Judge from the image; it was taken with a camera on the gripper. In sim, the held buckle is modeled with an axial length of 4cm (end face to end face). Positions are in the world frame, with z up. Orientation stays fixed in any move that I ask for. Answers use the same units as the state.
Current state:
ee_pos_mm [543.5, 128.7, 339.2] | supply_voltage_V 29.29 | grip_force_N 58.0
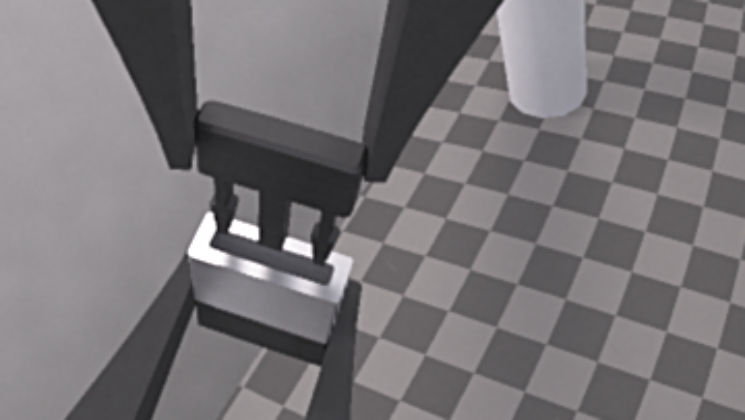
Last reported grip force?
58.0 N
